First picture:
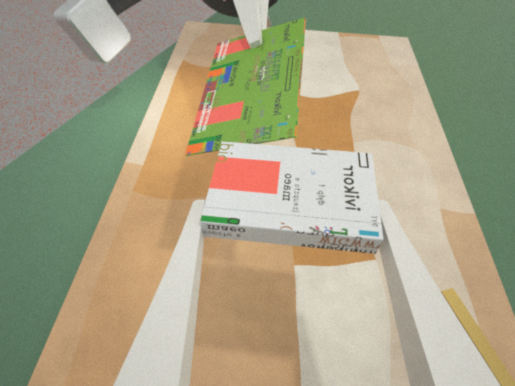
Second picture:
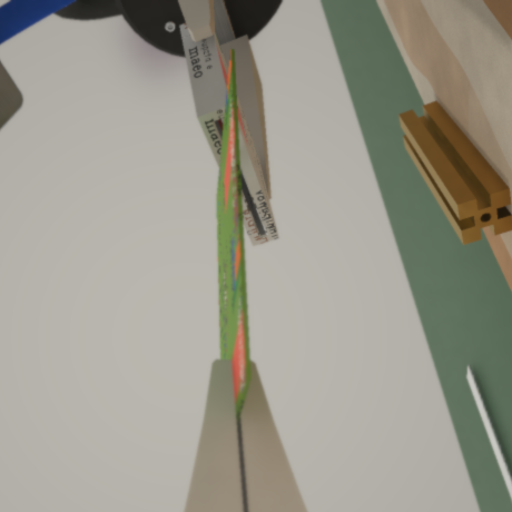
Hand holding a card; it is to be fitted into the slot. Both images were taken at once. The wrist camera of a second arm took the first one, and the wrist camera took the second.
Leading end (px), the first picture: [237, 147]
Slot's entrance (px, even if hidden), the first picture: [294, 155]
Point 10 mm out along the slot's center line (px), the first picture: [295, 140]
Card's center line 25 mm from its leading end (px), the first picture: [245, 107]
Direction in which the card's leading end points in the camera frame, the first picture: [-0.12, 0.84, -0.53]
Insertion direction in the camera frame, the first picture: [-0.12, 0.76, -0.64]
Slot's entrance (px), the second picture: [243, 185]
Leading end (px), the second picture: [224, 133]
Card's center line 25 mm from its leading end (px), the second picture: [226, 204]
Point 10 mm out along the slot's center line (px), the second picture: [248, 209]
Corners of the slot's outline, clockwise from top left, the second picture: [214, 123], [221, 121], [266, 234], [260, 236]
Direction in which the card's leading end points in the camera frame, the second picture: [0.00, -0.89, 0.46]
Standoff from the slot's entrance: 3.2 mm
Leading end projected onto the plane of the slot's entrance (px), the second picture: [222, 126]
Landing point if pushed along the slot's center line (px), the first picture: [236, 152]
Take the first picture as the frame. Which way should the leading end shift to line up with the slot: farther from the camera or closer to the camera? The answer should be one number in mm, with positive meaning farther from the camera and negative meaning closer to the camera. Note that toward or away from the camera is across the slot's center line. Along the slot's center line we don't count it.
-3.0
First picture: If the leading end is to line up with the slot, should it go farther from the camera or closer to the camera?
Closer
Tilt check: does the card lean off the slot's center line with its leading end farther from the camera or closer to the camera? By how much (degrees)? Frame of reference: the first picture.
8 deg farther
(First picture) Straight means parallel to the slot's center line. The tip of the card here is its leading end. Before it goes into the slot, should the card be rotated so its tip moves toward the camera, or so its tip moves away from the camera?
It should be rotated so its tip moves toward the camera.
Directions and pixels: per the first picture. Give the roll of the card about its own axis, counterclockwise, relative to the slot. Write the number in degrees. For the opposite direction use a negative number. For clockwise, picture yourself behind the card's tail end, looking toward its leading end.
-21
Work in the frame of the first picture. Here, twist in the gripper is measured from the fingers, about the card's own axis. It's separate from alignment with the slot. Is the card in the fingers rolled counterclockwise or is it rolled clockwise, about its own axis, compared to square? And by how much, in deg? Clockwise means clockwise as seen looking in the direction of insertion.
0 deg
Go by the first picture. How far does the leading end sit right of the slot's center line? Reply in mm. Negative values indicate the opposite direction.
-25.3
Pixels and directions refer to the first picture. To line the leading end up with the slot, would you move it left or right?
Right
